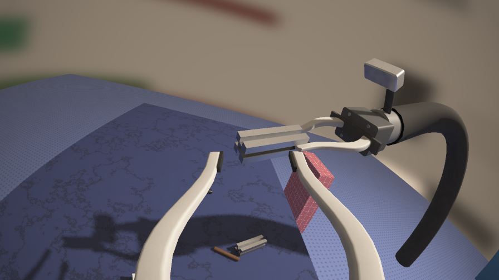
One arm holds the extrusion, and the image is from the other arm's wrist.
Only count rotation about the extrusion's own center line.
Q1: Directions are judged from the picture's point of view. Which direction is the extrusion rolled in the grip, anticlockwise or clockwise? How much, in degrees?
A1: 11.9° clockwise
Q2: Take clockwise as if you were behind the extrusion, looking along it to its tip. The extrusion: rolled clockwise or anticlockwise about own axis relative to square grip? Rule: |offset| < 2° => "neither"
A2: anticlockwise
